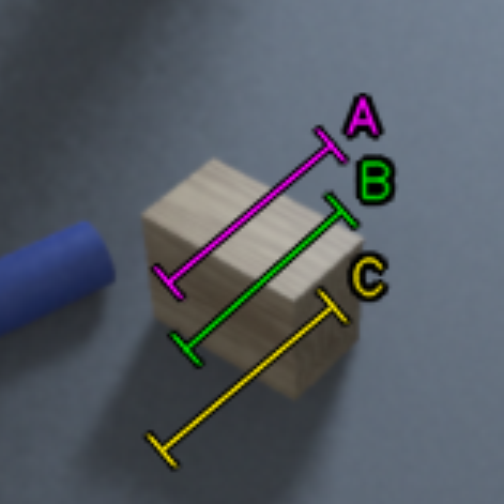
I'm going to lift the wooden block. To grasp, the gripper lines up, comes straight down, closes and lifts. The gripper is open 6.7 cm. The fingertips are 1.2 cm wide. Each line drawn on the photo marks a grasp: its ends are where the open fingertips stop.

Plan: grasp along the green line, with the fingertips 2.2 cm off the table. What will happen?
It's held firmly, and lifts cleanly.
